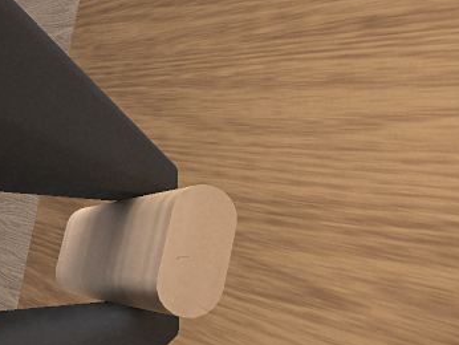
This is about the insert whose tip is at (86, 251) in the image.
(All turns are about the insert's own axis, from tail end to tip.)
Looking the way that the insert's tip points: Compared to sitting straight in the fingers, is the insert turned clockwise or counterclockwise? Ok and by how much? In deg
13° clockwise
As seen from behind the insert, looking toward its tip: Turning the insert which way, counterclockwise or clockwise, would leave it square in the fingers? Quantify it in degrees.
13° counterclockwise
